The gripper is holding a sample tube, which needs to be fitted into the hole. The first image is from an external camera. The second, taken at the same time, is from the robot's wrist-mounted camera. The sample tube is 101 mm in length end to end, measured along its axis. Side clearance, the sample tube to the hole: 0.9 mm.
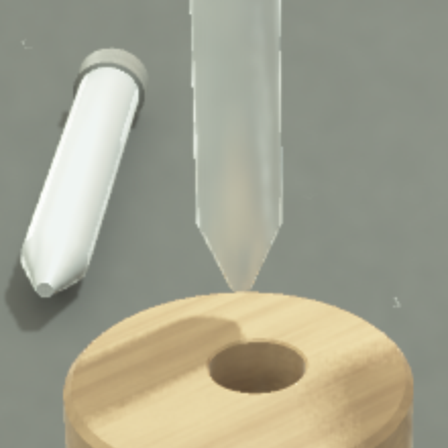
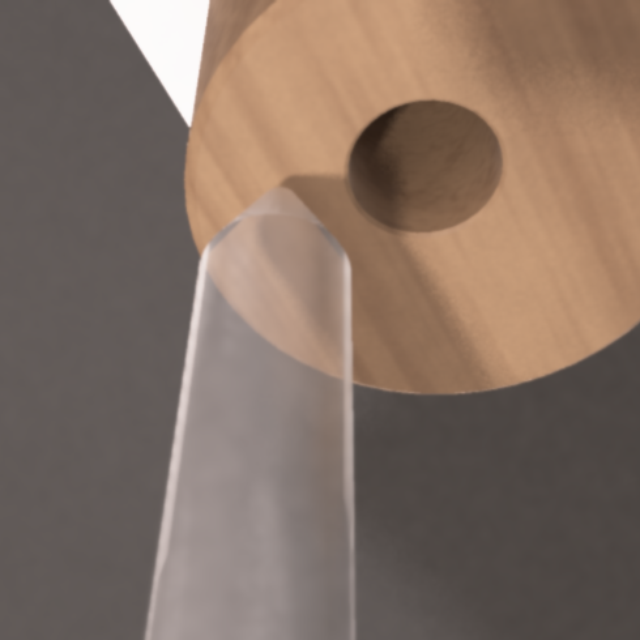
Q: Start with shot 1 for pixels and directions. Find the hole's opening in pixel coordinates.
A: (257, 365)

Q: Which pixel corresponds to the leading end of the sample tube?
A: (240, 286)

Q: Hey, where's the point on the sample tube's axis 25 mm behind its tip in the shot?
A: (238, 158)

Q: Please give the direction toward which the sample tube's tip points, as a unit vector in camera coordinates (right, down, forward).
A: [-0.05, 0.90, 0.43]

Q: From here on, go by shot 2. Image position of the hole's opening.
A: (425, 171)

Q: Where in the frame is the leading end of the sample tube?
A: (279, 201)

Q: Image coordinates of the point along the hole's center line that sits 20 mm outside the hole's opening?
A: (439, 282)

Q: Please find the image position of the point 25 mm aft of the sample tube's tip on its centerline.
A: (269, 358)

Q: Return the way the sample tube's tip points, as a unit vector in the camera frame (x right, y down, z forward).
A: [0.06, -0.64, 0.77]

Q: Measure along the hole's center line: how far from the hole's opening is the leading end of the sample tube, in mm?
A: 6.5 mm

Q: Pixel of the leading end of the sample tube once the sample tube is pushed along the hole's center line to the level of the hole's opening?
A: (281, 168)

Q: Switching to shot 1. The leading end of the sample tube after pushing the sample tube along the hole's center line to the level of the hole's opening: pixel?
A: (241, 318)

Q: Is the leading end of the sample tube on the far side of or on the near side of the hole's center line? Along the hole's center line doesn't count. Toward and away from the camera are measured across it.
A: Far side

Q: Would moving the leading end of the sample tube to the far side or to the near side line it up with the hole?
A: Near side

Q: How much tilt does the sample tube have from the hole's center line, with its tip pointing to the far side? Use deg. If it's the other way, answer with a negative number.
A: -0.8

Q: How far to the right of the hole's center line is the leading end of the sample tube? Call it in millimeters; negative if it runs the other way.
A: -2.7

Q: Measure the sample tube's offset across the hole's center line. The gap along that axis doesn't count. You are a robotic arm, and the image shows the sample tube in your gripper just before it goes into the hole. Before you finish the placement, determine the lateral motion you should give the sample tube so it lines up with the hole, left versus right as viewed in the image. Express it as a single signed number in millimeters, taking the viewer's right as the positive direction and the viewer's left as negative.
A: +2.7 mm

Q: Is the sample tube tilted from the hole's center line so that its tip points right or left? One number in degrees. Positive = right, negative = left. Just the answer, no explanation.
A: 0.5

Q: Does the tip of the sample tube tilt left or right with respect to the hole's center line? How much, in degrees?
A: Right, 0.5 degrees
